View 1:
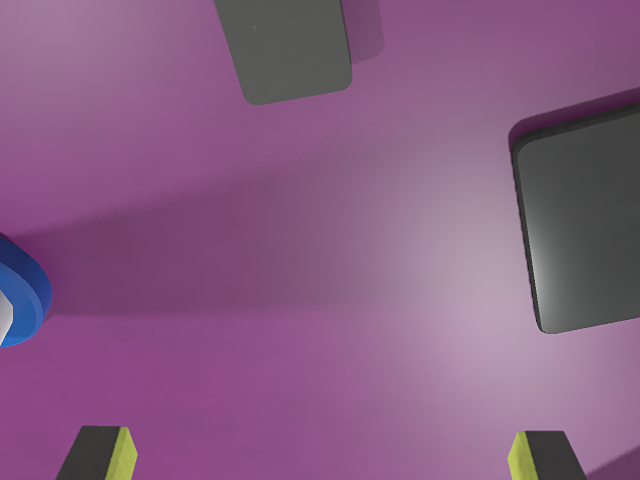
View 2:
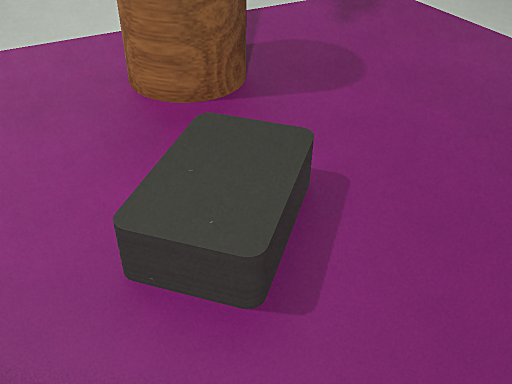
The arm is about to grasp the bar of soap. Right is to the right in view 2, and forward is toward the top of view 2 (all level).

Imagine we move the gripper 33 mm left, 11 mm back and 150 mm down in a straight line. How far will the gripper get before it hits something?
All the way
